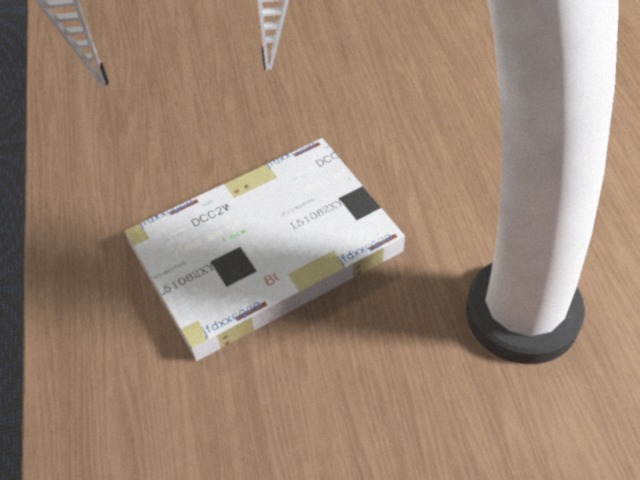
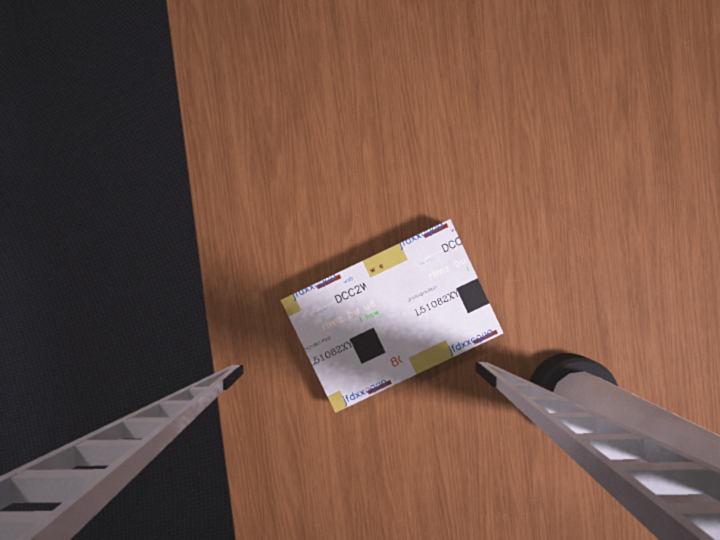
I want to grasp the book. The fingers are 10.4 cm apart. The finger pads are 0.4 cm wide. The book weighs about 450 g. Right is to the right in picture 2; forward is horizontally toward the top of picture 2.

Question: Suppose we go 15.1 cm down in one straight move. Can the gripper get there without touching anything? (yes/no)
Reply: yes
